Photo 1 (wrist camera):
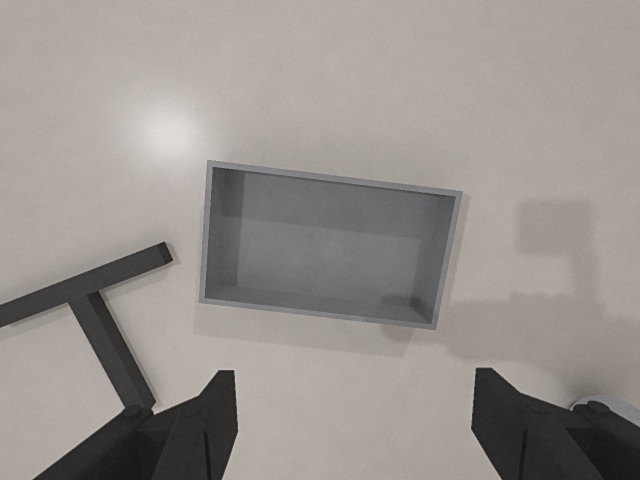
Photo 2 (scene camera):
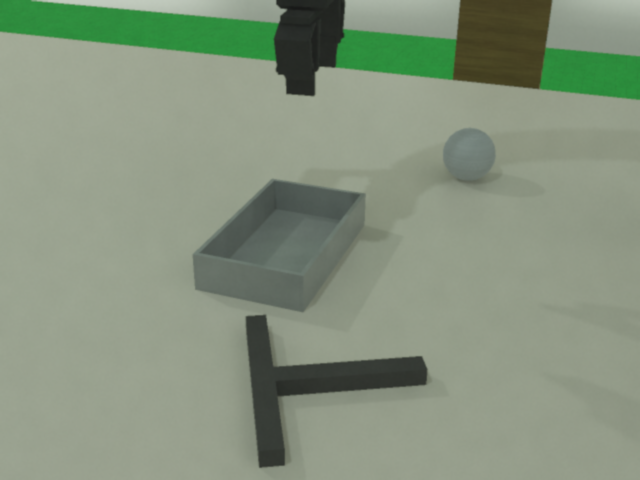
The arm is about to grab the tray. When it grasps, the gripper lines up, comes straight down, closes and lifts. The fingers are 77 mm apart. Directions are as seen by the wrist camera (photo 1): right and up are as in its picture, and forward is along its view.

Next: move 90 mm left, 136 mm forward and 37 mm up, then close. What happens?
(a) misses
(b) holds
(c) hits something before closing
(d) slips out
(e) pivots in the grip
b

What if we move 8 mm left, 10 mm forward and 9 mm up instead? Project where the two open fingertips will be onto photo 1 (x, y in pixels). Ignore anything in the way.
(219, 362) and (437, 360)

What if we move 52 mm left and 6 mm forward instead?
(90, 392) and (314, 390)

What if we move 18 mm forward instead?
(247, 379) and (451, 377)

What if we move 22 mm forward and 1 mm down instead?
(249, 378) and (448, 377)
